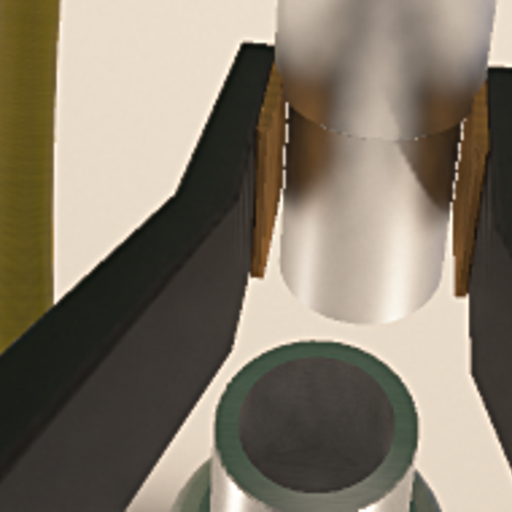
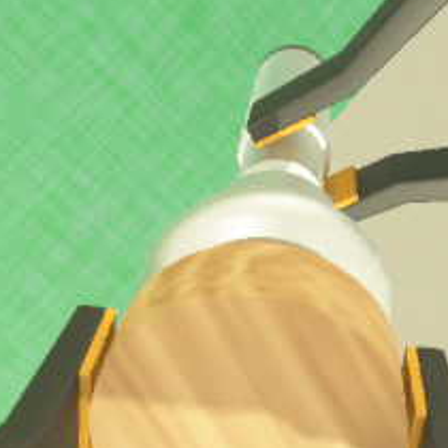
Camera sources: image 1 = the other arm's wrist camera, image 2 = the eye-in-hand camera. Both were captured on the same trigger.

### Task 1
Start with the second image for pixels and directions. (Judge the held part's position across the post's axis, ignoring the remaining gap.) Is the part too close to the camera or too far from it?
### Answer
Too close
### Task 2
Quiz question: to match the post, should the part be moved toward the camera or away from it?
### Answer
Away from it
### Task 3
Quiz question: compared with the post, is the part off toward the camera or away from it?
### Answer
Toward it
